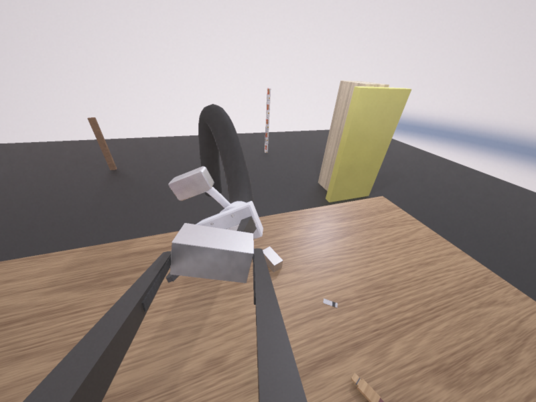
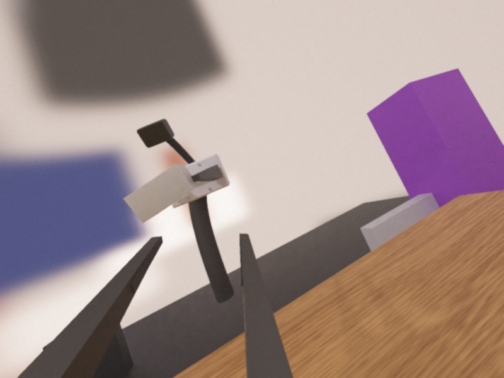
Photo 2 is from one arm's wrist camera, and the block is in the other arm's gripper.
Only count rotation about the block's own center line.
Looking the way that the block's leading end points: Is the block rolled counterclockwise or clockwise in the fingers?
clockwise

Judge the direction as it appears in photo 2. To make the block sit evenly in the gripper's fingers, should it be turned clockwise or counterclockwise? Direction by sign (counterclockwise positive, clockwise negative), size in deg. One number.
-11.5

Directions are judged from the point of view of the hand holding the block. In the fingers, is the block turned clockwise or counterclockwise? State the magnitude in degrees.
clockwise, 11.5°
